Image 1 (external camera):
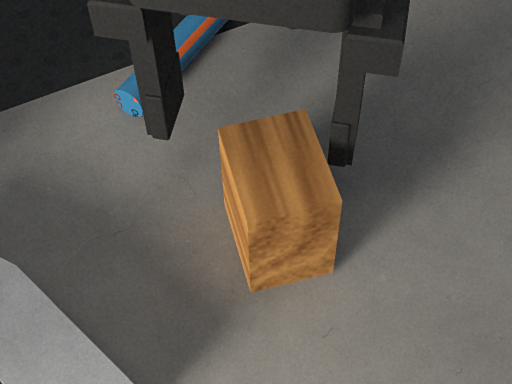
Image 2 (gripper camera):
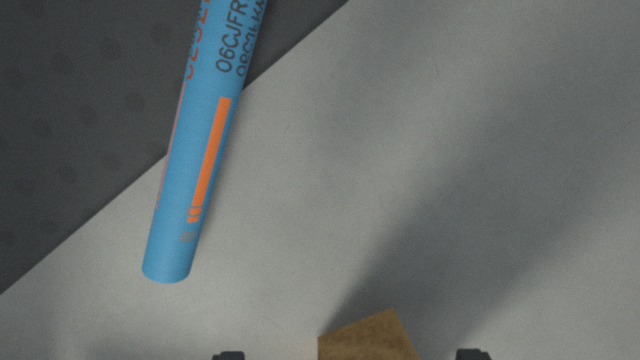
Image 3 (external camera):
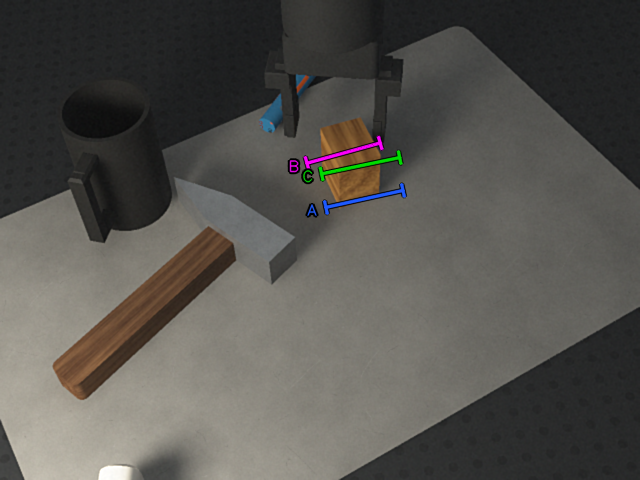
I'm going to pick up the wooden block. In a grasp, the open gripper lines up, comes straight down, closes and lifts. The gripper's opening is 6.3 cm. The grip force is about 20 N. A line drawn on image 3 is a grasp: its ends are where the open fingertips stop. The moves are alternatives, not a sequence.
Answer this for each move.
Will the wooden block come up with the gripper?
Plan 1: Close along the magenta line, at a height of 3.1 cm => Yes.
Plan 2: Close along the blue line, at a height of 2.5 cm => No.
